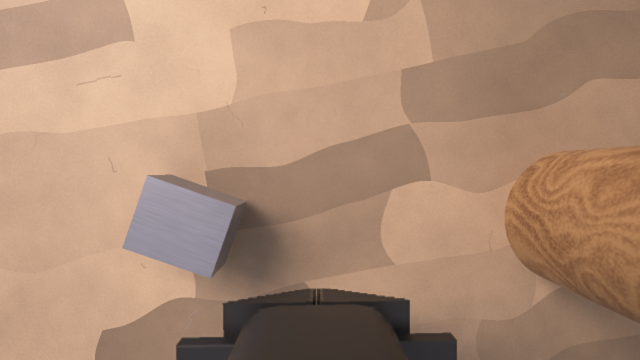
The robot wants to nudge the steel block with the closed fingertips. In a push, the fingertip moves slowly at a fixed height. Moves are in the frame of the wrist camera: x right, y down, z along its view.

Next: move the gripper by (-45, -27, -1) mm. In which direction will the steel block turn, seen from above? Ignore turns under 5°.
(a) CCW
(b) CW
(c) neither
c

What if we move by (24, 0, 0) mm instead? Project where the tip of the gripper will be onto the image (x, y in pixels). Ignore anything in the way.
(369, 298)

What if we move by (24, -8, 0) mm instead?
(369, 282)
